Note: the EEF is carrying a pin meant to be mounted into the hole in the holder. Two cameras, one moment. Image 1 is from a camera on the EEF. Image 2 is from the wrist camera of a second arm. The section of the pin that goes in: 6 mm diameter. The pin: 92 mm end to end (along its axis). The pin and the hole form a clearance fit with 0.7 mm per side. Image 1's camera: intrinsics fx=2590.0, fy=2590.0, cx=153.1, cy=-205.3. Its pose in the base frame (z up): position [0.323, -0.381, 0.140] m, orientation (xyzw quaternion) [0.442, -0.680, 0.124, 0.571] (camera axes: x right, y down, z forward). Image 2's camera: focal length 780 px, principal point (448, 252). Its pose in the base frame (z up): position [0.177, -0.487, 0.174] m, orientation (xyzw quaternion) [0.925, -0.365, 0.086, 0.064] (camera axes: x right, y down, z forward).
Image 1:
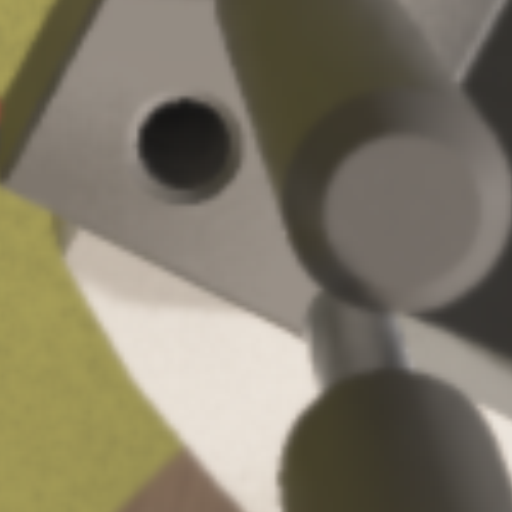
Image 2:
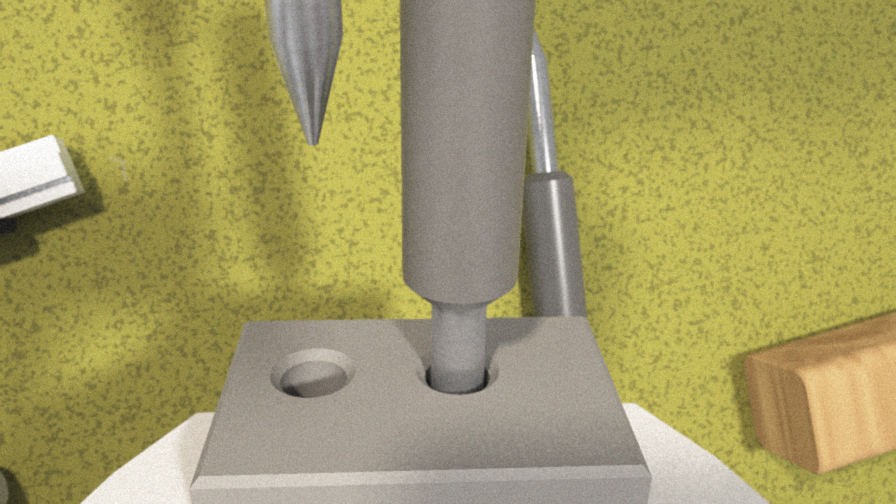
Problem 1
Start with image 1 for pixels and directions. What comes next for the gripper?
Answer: Shift the pin 8 mm left and 4 mm closer to the camera. Then guide it straight in.
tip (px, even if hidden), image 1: (340, 283)
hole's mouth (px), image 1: (184, 147)
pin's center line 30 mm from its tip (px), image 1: (381, 442)
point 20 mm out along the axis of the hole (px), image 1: (199, 219)
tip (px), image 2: (313, 144)
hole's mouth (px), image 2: (313, 372)
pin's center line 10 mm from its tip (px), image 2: (304, 21)
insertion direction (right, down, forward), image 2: [-0.02, 0.89, 0.45]
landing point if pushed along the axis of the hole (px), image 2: (330, 421)
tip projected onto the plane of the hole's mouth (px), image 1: (298, 168)
